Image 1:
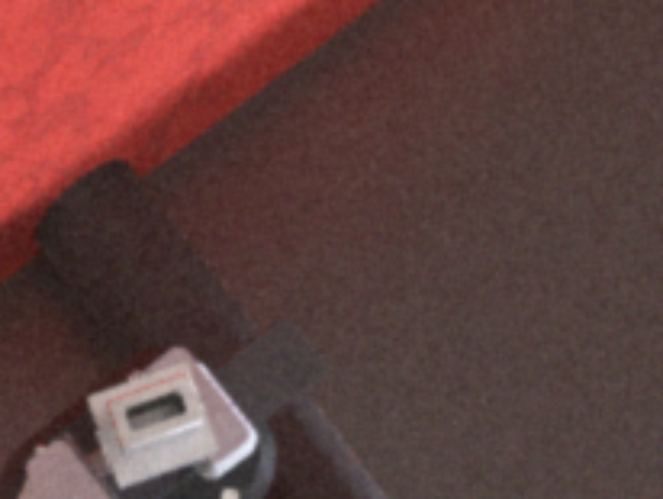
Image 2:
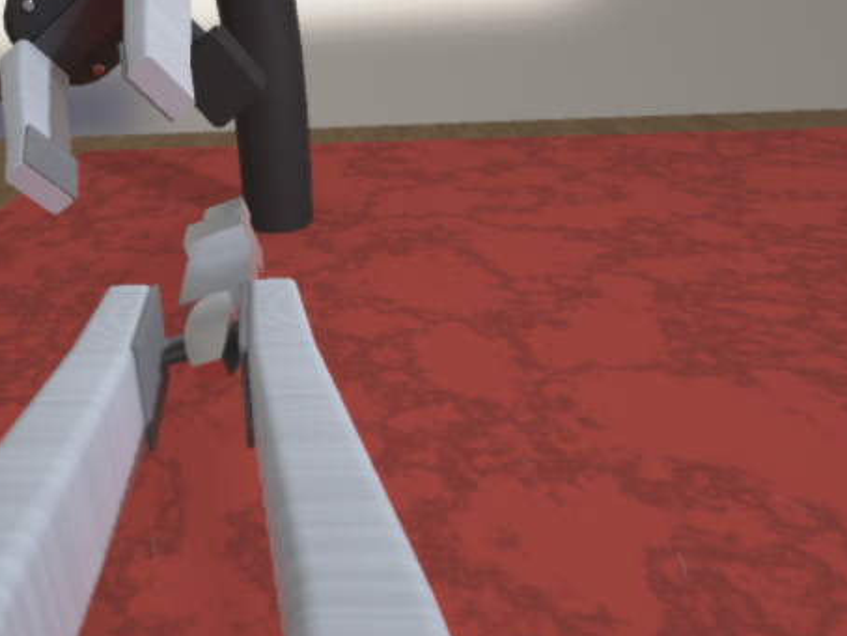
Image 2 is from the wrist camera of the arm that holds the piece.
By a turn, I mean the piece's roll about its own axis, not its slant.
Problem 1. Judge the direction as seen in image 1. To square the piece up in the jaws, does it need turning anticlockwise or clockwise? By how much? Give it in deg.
Anticlockwise, 18°
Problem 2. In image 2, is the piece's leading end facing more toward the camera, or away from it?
Away
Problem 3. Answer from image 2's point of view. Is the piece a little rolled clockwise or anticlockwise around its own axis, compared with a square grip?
Anticlockwise
